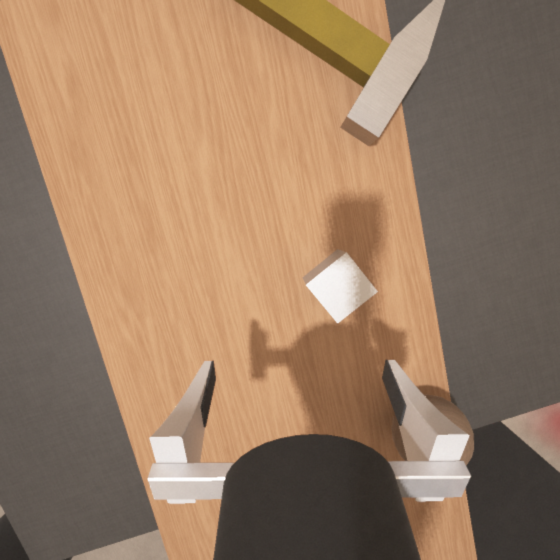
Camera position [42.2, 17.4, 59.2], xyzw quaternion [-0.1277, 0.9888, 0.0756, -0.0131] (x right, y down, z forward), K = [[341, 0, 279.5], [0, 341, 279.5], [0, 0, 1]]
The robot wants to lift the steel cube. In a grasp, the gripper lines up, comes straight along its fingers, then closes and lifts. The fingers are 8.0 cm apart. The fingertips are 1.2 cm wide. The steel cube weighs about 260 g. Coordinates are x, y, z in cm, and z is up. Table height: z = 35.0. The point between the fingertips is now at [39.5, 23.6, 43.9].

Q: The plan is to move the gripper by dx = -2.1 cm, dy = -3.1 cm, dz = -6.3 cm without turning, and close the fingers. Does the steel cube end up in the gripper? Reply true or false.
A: true

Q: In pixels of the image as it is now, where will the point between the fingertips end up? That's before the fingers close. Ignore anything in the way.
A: [336, 292]

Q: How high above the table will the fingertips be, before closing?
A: 2.5 cm
